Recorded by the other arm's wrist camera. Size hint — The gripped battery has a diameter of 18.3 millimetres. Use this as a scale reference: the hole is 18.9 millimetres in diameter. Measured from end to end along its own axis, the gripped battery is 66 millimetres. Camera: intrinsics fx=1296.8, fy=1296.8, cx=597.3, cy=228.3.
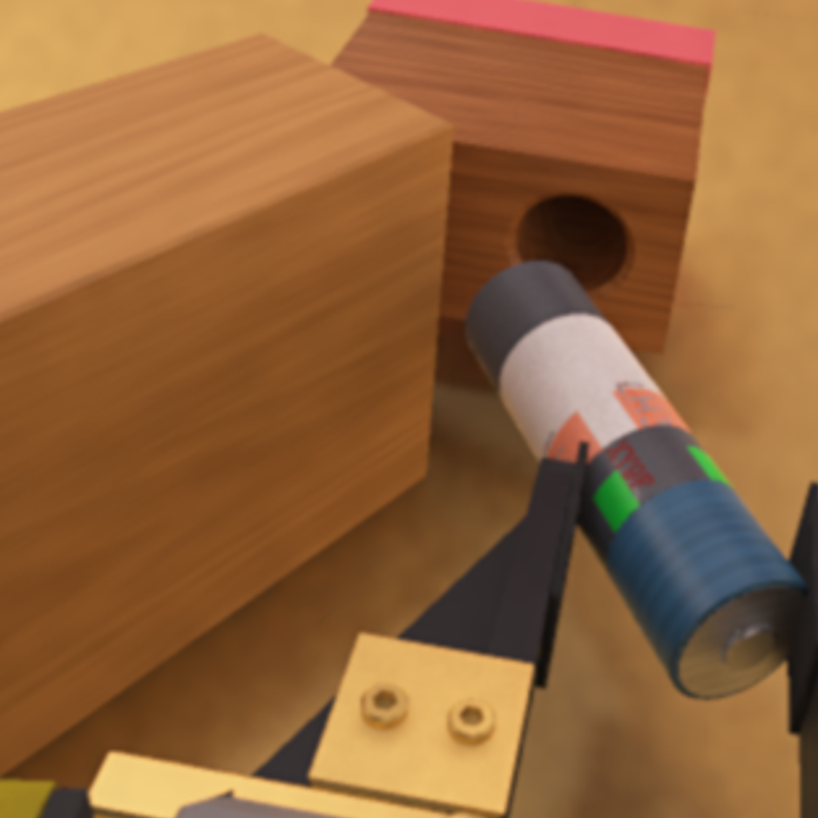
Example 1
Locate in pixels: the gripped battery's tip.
[522, 312]
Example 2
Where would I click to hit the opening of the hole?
[570, 248]
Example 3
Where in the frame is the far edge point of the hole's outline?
[557, 294]
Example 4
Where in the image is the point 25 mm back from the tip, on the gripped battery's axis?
[593, 417]
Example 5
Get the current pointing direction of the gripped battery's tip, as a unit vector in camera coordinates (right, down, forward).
[-0.42, -0.51, 0.75]
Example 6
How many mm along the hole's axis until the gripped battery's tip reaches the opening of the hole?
25.4 mm
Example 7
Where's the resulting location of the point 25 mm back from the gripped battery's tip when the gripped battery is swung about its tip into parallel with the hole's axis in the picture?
[491, 418]
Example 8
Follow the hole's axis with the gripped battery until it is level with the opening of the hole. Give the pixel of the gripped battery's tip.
[548, 226]
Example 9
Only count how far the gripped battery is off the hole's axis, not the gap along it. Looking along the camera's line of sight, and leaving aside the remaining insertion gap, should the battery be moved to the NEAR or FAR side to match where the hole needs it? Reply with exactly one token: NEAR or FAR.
FAR
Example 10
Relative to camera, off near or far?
Near
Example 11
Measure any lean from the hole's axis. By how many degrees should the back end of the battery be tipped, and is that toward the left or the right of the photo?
31.4°, toward the left.
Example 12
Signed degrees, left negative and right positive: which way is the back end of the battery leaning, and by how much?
+31.4°
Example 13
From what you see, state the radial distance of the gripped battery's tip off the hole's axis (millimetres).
5.4
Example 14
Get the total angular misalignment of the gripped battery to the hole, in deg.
31.7
